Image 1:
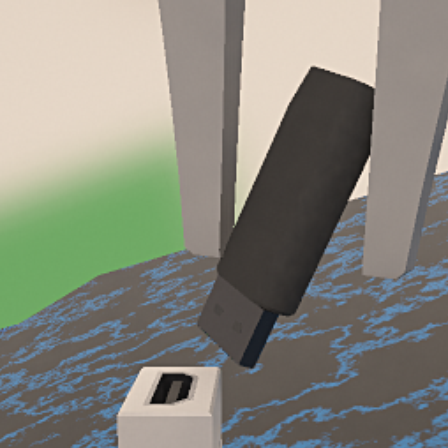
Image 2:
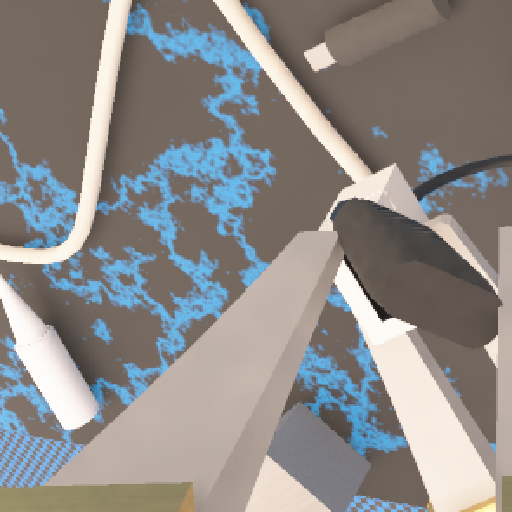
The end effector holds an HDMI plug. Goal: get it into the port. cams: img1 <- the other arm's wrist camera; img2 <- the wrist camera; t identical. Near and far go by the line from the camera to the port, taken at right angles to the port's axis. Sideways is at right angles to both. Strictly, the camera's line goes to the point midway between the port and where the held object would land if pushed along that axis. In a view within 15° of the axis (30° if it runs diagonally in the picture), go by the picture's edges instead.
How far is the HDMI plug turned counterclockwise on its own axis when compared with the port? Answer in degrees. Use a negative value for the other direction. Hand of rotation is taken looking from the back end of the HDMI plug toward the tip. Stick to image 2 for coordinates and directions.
32
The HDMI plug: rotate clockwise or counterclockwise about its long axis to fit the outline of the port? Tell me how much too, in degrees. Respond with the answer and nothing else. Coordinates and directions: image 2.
32° clockwise
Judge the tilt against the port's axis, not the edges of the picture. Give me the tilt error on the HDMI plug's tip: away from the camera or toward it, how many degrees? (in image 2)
Away from the camera, 19°
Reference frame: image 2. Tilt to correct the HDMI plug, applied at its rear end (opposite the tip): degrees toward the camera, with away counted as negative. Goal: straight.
-19°
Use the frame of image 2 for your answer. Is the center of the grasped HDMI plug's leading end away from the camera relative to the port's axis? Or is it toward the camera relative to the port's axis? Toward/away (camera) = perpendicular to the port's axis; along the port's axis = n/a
toward
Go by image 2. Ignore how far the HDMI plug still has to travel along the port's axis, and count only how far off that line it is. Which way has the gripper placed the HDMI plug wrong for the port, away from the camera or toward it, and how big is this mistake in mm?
Toward the camera, 12.0 mm.
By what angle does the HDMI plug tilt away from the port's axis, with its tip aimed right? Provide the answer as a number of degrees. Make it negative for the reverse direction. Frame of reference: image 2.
-16
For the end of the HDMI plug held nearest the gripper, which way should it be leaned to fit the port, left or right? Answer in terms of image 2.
left
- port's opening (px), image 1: [173, 387]
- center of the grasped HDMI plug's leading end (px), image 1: [228, 347]
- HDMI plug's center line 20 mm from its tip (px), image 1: [284, 224]
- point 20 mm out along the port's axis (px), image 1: [169, 241]
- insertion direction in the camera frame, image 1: [0.00, 0.97, 0.23]
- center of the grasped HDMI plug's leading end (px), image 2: [375, 222]
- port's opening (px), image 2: [373, 282]
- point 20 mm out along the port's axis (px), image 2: [346, 352]
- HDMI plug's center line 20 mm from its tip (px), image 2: [403, 255]
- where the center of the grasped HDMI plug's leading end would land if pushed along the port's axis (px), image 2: [379, 214]
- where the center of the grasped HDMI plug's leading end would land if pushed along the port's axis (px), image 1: [228, 367]
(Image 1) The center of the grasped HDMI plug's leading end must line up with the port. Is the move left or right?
left
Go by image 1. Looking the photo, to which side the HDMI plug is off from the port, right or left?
Right
